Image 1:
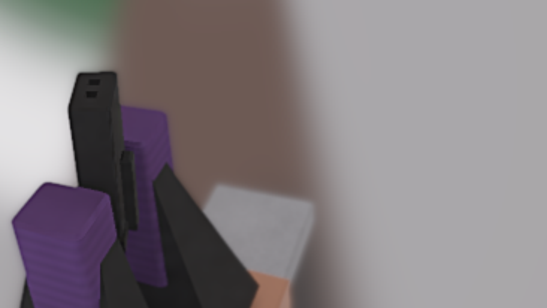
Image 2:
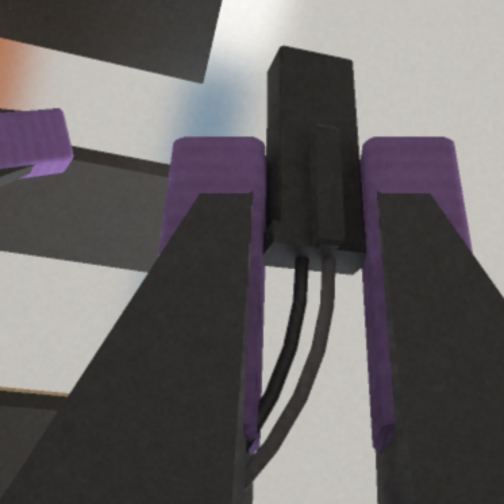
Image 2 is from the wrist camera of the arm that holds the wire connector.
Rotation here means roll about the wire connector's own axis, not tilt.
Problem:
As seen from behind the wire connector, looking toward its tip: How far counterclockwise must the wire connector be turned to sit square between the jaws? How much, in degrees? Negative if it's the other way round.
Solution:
19
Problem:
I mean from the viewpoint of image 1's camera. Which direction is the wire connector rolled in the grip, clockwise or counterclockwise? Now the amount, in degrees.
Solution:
19° counterclockwise
